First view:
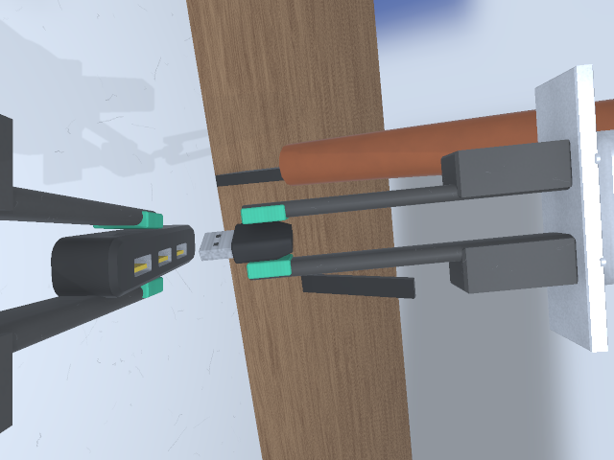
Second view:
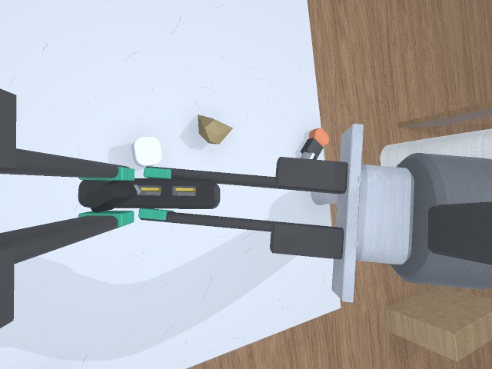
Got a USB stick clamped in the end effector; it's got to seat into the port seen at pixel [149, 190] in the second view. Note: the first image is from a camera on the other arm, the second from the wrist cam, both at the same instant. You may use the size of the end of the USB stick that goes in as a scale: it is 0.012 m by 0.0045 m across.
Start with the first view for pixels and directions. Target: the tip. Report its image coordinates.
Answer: [203, 246]
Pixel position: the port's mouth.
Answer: [165, 256]
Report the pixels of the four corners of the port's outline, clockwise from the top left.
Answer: [158, 251], [171, 247], [171, 261], [158, 267]
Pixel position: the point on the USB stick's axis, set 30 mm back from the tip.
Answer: [284, 238]
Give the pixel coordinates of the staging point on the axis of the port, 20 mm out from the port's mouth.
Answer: [222, 256]
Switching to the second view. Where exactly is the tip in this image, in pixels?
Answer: [128, 194]
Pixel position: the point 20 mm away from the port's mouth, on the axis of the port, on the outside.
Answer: [135, 187]
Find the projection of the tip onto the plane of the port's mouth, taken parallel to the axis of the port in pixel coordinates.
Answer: [137, 195]
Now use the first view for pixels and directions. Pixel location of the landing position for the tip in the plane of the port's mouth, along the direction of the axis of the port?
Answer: [171, 246]
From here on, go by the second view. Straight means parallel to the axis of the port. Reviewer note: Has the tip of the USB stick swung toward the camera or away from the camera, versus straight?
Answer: The tip has swung 3° away from the camera.
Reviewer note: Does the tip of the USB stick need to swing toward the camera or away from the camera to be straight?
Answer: The tip needs to swing 3° toward the camera.
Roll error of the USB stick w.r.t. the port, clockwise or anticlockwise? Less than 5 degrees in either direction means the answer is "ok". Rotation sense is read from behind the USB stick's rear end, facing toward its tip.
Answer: Anticlockwise
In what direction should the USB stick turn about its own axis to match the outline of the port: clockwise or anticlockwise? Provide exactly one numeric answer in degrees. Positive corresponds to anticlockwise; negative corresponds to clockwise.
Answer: -30
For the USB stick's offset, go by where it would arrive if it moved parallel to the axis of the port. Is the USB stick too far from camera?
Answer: Yes
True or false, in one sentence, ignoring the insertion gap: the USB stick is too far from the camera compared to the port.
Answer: True, it is too far from the camera.
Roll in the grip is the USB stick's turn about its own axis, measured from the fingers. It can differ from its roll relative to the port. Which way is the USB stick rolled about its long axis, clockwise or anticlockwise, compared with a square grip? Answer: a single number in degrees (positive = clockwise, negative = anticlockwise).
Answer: -30
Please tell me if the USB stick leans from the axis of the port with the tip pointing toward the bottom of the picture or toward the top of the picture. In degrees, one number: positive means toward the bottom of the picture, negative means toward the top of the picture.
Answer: -5
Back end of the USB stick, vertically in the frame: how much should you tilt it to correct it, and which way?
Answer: 5°, up
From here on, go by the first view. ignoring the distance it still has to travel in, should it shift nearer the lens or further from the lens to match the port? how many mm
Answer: nearer the lens, 6 mm
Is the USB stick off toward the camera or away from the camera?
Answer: away from the camera
